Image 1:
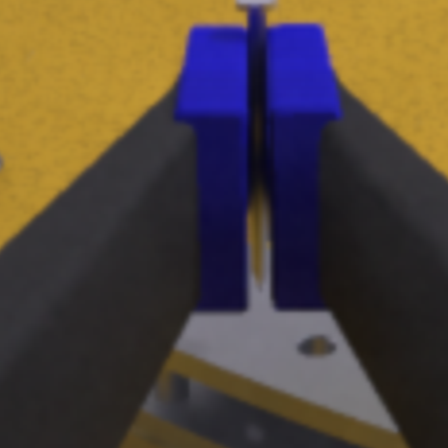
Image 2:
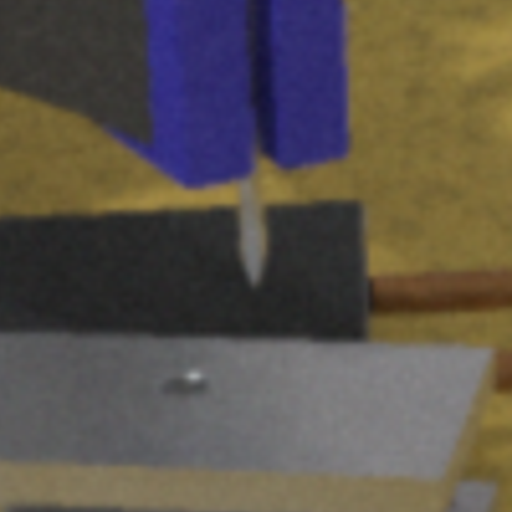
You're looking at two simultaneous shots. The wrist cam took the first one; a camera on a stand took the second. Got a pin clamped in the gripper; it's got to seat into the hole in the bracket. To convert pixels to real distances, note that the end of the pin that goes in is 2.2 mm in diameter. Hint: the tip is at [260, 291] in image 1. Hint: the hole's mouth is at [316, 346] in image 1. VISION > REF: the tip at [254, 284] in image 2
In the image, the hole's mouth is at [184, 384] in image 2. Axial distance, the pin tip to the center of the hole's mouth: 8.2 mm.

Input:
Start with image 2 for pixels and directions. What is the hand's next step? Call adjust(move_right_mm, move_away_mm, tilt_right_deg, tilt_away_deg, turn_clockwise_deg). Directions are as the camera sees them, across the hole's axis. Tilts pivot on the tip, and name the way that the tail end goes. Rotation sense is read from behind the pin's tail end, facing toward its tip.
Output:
adjust(-6.7, -2.3, 0, 0, 0)
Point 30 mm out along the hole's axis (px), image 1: [317, 135]
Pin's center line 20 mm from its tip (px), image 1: [258, 148]
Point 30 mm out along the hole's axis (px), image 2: [167, 64]
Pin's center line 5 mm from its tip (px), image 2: [252, 232]
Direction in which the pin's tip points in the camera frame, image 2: [0.07, 0.93, 0.37]
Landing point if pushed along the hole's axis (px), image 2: [258, 370]
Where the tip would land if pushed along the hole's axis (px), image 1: [261, 344]
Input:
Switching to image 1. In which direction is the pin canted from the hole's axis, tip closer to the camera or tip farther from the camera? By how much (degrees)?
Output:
0°
